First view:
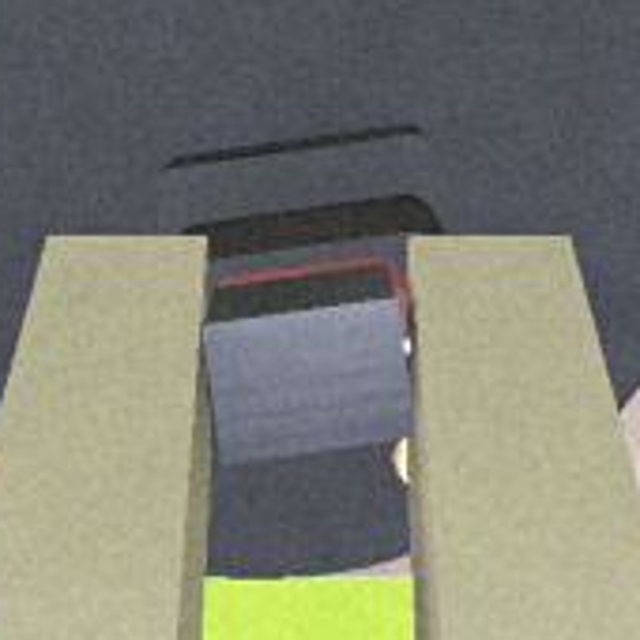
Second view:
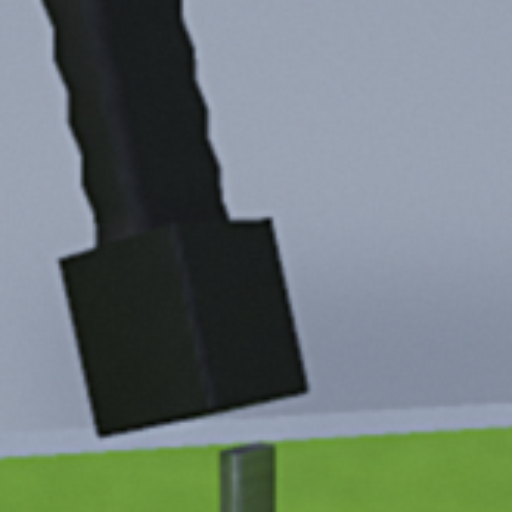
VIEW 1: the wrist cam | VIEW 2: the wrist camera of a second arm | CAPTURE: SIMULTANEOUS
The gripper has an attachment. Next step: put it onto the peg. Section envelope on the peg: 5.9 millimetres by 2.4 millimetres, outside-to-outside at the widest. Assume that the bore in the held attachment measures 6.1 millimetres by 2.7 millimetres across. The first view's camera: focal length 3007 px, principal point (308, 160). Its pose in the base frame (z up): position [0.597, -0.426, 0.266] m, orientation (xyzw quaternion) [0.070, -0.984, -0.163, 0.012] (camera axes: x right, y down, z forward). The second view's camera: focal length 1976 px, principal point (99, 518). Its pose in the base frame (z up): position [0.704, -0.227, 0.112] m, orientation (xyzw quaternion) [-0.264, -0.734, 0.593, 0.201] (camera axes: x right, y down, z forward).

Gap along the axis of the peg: 0.0024 m
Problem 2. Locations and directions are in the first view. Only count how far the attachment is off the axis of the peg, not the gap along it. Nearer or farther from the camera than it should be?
nearer
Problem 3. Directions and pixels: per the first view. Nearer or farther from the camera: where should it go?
farther
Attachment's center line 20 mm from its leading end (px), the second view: (157, 198)
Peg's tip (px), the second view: (247, 448)
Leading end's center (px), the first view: (306, 240)
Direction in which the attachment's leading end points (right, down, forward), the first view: [0.00, -0.05, 1.00]
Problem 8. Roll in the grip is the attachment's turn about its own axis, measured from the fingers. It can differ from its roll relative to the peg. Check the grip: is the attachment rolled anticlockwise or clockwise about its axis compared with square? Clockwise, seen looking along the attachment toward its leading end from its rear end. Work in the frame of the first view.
Anticlockwise
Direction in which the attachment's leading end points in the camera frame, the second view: [0.22, 0.98, 0.03]
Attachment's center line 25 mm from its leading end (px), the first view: (307, 274)
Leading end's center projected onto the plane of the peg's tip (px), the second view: (205, 442)
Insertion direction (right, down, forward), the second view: [0.02, 0.98, 0.22]
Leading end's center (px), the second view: (205, 416)
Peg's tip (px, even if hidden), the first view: (309, 294)
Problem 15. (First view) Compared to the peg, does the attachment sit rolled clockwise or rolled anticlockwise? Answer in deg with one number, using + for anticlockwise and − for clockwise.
8
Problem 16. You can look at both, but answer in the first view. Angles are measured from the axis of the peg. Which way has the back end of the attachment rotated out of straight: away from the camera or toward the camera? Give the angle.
Toward the camera, 16°
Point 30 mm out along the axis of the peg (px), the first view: (310, 484)
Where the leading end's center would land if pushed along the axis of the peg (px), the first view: (306, 227)
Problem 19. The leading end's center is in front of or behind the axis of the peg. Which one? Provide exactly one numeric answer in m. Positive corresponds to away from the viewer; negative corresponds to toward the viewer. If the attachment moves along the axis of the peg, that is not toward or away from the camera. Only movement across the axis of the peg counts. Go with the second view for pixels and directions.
0.0029
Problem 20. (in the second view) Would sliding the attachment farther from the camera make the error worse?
Yes
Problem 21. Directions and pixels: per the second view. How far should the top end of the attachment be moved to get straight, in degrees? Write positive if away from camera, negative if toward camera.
-10°
